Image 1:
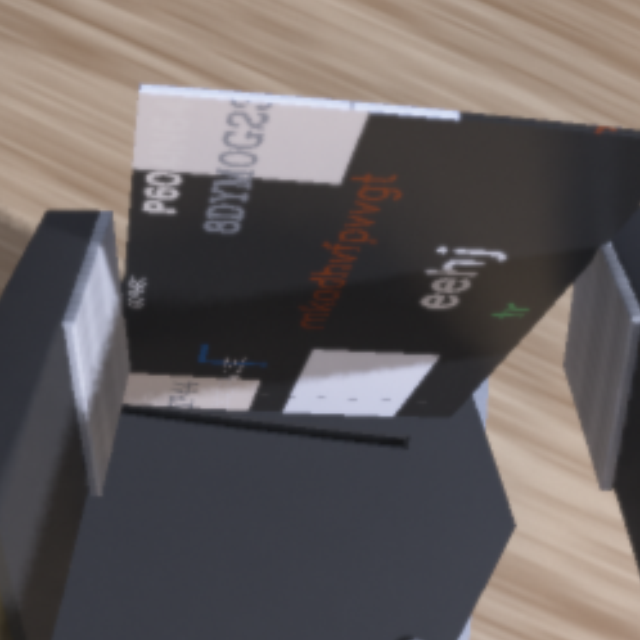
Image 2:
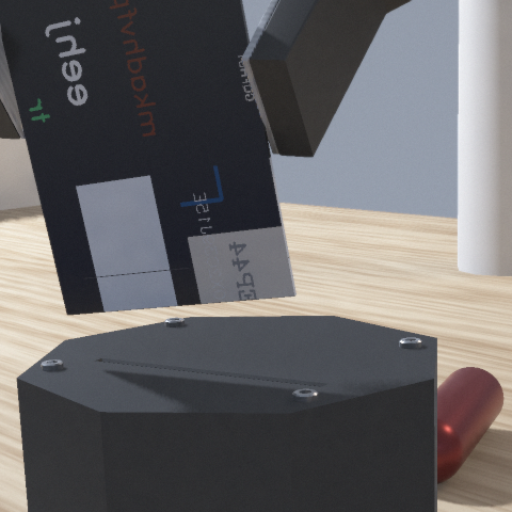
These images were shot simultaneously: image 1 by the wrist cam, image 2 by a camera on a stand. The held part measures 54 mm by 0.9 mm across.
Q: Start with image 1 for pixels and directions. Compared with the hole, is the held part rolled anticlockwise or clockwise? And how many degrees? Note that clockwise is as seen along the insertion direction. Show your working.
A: Across its tip, its midline runs from (124, 401) to (442, 415)
Matched to the hole, that would run from (126, 384) to (442, 432)
So it's rolled about 6° anticlockwise
So: 6 degrees anticlockwise

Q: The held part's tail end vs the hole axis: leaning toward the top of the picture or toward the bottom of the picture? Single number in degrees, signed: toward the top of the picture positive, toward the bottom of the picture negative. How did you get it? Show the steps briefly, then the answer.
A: Tip at (286, 409)
50 mm back along its center line: (353, 277)
If it were straight, that would be at (303, 313)
The difference has a component of 38.8 px toward the top of the picture
At about 8.05 px/mm, that's 38.8 / 8.05 = 4.8 mm
Its tail end leans asin(4.8 / 50) = 6° that way, so its tip points toward the bottom of the picture
So: 6

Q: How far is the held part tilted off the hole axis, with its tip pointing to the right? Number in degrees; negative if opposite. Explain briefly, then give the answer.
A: Tip at (286, 409)
50 mm back along its center line: (353, 277)
If it were straight, that would be at (303, 313)
The difference has a component of 50.6 px to the right
At about 8.48 px/mm, that's 50.6 / 8.48 = 6.0 mm
Its tail end leans asin(6.0 / 50) = 7° that way, so its tip points to the left
So: -7

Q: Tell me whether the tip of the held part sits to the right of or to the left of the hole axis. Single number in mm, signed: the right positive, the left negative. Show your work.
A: Tip at (286, 409), hole at (246, 423)
Gap along the axis ≈ 13.3 mm
Pushed straight in, it lands at (283, 427)
Its miss has a component of 37.0 px to the right
Scale that way ≈ 5.89 px/mm
Offset = 37.0 / 5.89 = 6.3 mm
So: 6.3
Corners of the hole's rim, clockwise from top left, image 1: (94, 399), (401, 437), (400, 445), (92, 407)
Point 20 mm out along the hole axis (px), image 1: (247, 396)
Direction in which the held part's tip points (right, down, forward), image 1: [-0.16, 0.46, 0.87]
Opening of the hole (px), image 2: (204, 371)
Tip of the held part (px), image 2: (175, 306)
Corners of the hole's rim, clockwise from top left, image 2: (101, 360), (105, 359), (320, 383), (317, 385)
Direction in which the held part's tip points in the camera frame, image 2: [0.21, 0.94, 0.27]
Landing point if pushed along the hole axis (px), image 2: (179, 368)

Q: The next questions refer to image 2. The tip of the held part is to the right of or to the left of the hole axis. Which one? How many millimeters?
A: 5.3 mm left

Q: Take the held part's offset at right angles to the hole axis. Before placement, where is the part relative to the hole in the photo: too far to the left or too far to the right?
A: It's too far to the left.

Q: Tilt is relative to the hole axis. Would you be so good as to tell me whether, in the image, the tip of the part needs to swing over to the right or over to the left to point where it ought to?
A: It needs to swing 9° over to the left.

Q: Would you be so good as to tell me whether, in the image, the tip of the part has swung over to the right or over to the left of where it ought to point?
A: It has swung 9° over to the right.
